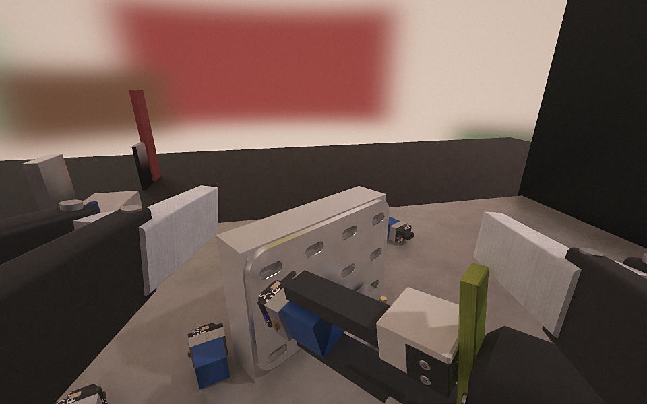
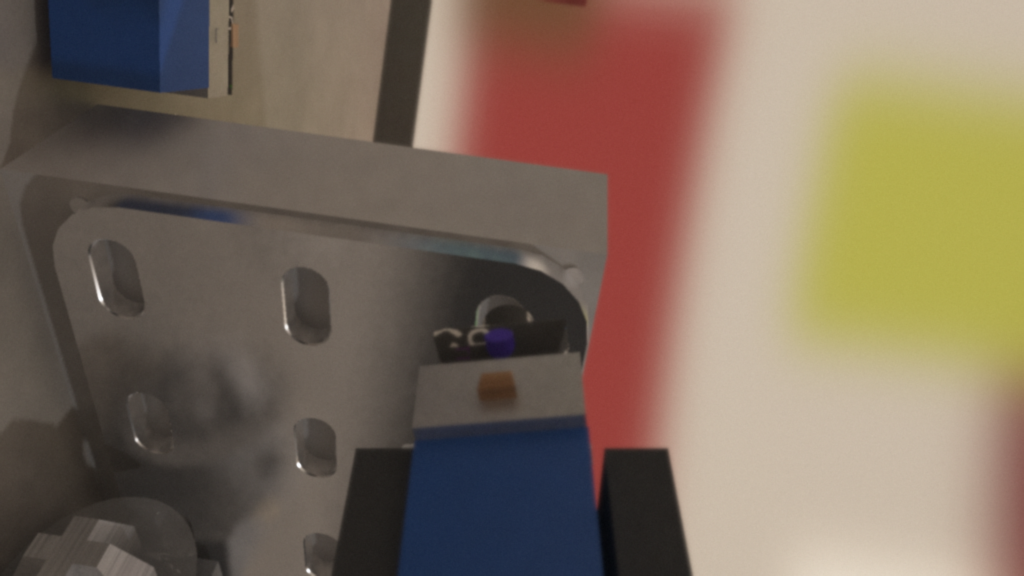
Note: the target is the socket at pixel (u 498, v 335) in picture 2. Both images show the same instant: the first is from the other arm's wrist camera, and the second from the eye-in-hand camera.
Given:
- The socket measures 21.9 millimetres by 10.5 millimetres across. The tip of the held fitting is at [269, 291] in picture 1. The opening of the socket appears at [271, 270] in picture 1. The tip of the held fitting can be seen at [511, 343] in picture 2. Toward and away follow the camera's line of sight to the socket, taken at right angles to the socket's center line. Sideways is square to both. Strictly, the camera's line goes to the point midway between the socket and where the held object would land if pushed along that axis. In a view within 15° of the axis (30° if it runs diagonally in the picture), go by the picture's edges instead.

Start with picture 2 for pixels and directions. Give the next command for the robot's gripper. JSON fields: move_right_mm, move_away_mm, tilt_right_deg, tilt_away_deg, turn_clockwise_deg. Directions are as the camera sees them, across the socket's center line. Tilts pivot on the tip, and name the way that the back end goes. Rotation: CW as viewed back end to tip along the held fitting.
{"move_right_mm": -3.0, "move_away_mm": 18.5, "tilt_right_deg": -7, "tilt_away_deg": -5, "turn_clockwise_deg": 13}
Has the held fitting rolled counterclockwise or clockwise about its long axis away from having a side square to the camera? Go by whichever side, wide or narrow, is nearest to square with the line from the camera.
Counterclockwise
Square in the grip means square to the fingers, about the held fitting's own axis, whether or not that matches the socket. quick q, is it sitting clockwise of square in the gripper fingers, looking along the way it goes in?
no
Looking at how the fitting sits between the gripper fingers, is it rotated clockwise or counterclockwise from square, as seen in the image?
Counterclockwise
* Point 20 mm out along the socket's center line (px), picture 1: [286, 281]
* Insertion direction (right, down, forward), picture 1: [-0.69, -0.27, 0.67]
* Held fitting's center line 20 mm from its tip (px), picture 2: [511, 426]
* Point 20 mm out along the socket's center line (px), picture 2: [487, 394]
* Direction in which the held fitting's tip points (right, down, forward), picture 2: [0.00, -0.64, 0.77]
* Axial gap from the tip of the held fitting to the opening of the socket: 2.52 cm
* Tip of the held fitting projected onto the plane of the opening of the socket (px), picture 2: [523, 271]
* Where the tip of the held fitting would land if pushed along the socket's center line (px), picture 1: [250, 275]
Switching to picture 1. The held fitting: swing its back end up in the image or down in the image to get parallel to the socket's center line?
Down
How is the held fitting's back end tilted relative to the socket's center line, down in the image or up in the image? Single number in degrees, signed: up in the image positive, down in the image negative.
8
